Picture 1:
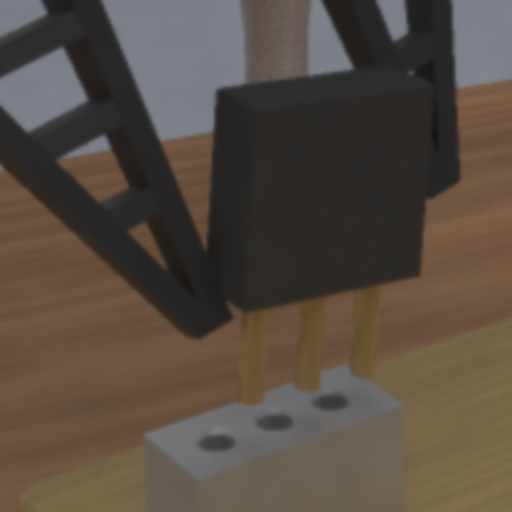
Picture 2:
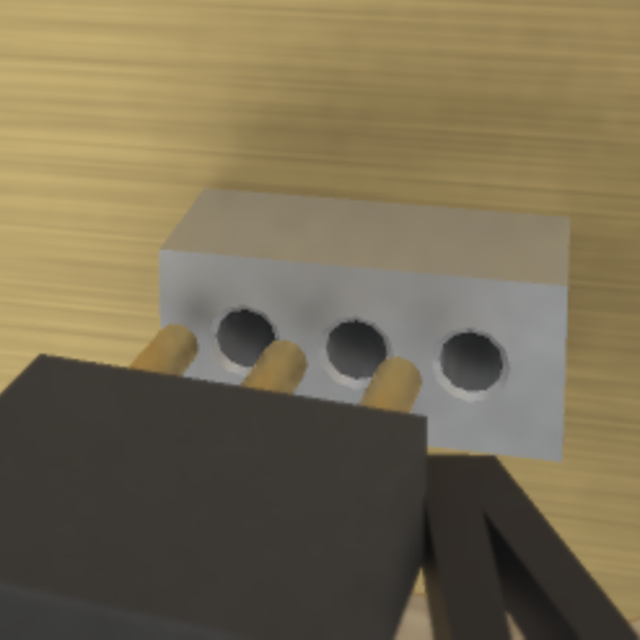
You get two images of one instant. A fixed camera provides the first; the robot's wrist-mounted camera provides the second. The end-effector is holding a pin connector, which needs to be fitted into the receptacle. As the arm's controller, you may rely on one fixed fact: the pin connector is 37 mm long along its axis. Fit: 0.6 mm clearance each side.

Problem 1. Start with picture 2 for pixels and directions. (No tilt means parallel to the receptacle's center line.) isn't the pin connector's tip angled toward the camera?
yes
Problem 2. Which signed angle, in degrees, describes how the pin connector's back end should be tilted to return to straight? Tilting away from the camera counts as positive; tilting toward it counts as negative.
-3°
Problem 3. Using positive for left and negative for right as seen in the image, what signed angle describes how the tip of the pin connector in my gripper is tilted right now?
-5°
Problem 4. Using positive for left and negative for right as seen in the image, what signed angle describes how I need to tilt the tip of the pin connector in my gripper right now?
5°
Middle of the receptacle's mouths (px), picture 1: (275, 419)
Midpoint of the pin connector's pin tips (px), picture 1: (307, 385)
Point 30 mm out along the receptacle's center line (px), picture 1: (271, 182)
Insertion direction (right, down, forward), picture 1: [0.00, 0.98, 0.21]
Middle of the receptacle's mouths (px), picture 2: (355, 352)
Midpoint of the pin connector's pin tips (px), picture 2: (285, 361)
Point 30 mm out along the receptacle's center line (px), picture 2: (273, 588)
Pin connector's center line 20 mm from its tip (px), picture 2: (189, 506)
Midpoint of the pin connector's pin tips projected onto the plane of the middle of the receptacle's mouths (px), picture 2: (293, 343)
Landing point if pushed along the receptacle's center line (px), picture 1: (307, 408)
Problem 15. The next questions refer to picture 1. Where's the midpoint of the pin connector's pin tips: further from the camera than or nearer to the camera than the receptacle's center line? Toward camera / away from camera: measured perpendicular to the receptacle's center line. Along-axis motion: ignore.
Further
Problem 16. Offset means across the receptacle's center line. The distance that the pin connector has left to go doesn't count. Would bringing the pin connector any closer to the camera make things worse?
No
